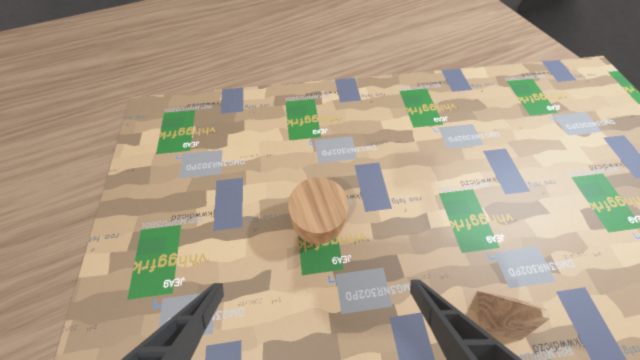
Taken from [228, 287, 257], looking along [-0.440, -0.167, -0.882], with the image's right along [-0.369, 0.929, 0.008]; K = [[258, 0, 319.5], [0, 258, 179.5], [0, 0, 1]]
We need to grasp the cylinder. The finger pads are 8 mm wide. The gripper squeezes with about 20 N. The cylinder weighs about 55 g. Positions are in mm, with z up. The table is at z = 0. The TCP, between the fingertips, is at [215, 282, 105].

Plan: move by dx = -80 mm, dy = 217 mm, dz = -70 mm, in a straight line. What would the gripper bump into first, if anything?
The pyramid

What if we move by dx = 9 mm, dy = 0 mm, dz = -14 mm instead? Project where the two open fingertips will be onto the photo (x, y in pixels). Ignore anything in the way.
[223, 307] and [398, 304]

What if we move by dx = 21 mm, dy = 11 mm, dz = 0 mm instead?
[220, 341] and [423, 337]

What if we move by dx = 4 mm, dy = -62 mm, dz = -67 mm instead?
[181, 271] and [308, 269]
